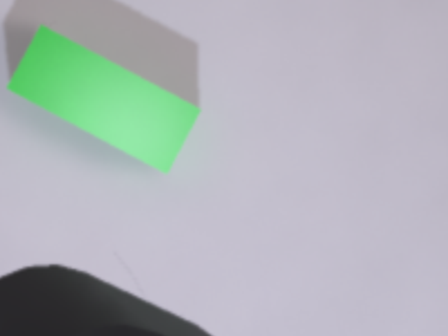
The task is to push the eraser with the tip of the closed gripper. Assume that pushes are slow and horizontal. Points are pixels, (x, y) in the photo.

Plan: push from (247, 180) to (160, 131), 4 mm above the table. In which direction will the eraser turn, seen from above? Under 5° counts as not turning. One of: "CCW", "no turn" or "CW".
no turn
